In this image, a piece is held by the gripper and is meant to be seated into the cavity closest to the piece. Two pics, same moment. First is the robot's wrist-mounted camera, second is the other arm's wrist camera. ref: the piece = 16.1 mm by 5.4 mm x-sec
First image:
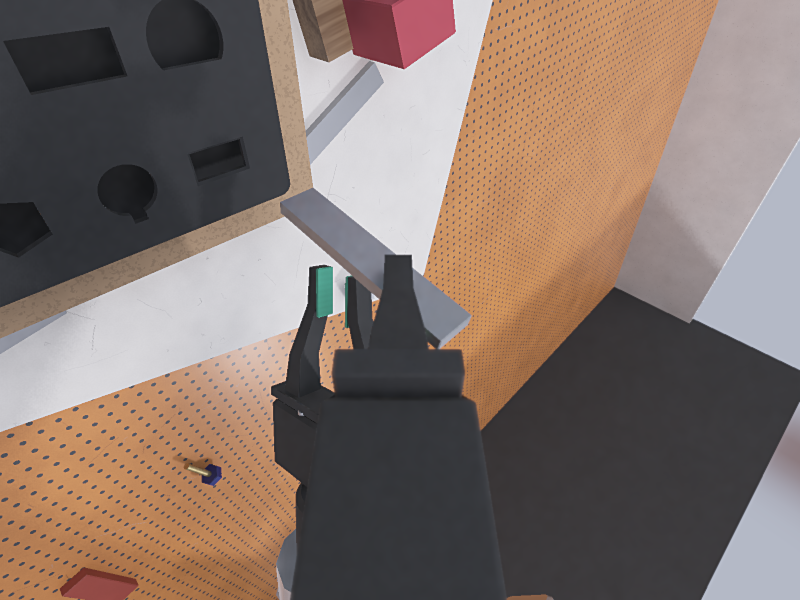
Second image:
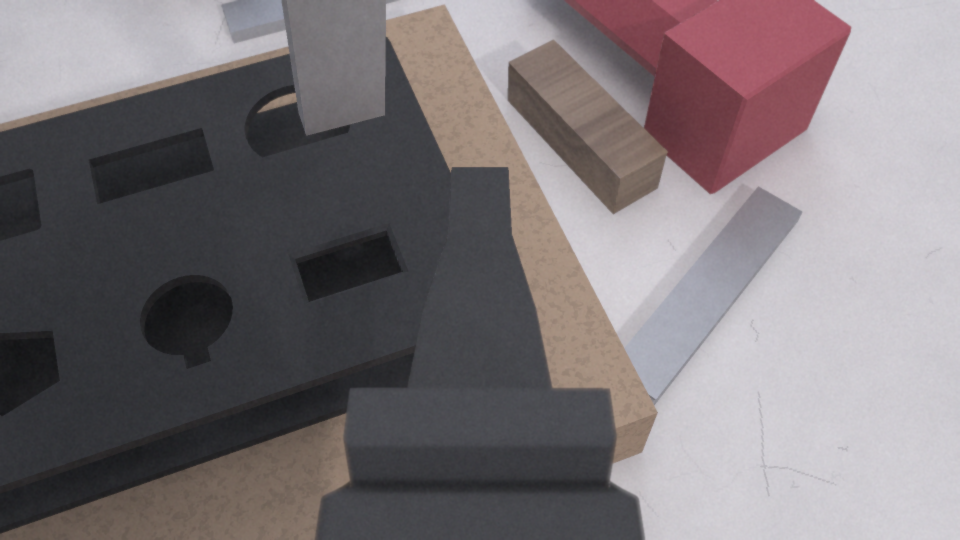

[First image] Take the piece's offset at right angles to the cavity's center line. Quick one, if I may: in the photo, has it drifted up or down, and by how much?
Up, 4.0 mm
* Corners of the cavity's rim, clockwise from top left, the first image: [190, 155], [240, 139], [247, 166], [199, 183]
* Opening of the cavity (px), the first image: [220, 161]
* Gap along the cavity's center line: 5.24 cm
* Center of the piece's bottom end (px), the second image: [341, 115]
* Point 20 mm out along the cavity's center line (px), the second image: [336, 215]
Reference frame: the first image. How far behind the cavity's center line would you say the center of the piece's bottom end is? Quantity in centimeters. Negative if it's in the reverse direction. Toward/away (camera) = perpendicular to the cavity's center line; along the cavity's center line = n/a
0.43
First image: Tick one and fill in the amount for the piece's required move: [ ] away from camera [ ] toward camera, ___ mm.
Toward camera, 4.3 mm
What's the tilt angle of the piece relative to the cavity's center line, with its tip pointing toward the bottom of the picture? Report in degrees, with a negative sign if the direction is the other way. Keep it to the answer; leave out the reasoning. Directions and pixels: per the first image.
-6
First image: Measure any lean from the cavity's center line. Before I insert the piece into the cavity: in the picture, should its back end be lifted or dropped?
Lifted
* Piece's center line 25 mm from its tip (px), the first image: [337, 233]
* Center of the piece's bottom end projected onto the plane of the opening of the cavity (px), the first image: [232, 158]
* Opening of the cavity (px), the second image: [348, 262]
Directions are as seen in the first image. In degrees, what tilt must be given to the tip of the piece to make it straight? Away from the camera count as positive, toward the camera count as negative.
+11°
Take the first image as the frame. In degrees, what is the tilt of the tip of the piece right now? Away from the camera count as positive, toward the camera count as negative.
-11°
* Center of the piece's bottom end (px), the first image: [296, 199]
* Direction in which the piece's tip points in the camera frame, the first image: [-0.71, -0.60, 0.37]
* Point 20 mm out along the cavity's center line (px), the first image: [242, 175]
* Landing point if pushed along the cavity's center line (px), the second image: [371, 257]
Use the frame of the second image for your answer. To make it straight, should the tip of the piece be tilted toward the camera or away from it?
The tip should be tilted 12° toward the camera.
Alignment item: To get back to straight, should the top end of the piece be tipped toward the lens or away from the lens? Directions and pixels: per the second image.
The top end should be tipped 12° away from the lens.
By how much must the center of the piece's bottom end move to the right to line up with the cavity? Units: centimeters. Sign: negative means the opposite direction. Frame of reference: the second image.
-0.59
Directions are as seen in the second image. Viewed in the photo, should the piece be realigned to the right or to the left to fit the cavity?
Left
